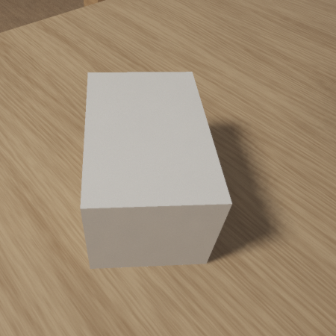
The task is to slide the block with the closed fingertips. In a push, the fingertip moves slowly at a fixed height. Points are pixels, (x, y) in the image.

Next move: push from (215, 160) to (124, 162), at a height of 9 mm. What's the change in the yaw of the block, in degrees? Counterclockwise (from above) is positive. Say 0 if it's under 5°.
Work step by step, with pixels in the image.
In the image, it goes mostly left.
The center of mass is at (144, 163). Projected to the push's height, it's at (142, 185).
The push's line passes above the center of mass.
Pushing left, above the center of mass, turns it counterclockwise.
Answer: 22
